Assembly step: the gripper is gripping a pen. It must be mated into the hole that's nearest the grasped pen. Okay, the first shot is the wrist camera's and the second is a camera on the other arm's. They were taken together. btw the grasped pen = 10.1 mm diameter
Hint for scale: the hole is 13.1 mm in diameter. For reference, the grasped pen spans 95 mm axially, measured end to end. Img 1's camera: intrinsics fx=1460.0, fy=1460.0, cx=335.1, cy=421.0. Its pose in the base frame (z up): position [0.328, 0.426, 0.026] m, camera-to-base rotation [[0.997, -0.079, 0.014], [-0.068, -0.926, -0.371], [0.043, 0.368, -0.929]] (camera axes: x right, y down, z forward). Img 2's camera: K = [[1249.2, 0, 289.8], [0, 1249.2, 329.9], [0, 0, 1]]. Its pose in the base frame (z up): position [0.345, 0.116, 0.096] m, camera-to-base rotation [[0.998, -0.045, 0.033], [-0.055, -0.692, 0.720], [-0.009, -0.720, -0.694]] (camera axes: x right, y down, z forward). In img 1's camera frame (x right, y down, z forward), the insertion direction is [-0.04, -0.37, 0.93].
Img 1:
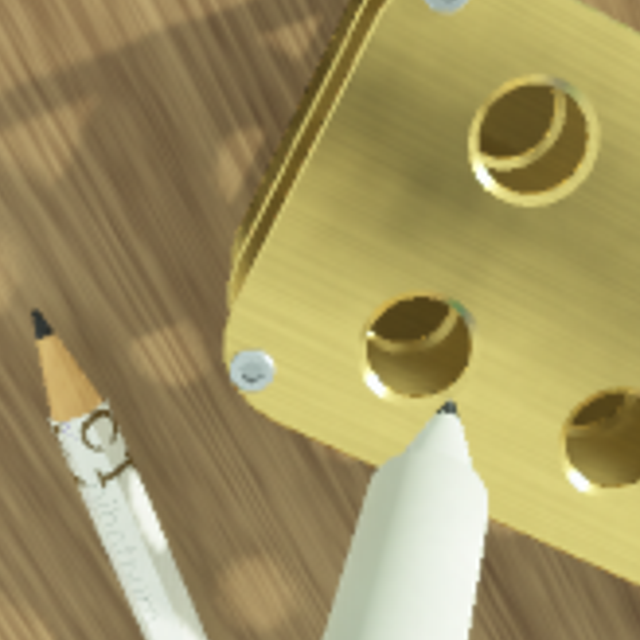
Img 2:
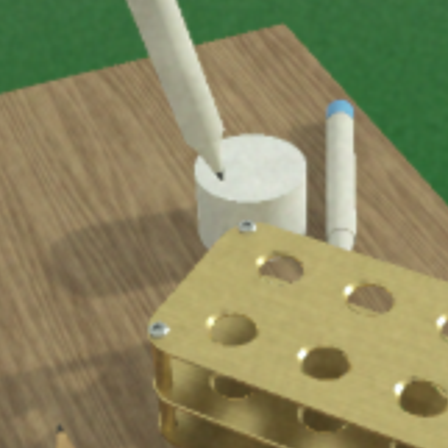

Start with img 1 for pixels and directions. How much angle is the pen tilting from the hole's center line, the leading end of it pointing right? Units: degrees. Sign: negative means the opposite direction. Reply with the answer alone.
+15
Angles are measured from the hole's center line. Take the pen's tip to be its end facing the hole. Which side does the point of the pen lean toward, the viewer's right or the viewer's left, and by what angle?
The viewer's right, 15°
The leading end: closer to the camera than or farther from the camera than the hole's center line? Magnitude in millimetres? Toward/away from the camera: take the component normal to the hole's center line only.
9.6 mm closer
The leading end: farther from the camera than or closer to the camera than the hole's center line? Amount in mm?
9.6 mm closer
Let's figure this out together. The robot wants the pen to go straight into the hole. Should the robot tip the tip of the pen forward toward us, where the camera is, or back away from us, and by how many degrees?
Back away from us, 4 degrees.
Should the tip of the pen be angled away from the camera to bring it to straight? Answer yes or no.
yes
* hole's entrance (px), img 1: (419, 350)
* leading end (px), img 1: (450, 404)
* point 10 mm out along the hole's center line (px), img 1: (428, 377)
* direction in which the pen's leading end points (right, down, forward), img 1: [0.18, -0.49, 0.85]
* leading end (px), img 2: (222, 180)
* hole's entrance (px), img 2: (233, 327)
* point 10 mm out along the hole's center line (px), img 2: (231, 300)
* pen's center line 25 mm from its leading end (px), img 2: (194, 109)
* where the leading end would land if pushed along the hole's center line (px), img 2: (229, 304)
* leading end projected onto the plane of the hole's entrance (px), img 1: (408, 275)
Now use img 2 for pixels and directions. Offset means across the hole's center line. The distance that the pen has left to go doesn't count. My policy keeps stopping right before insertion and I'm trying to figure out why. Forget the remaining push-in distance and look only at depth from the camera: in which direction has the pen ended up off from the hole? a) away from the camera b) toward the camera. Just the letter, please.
a
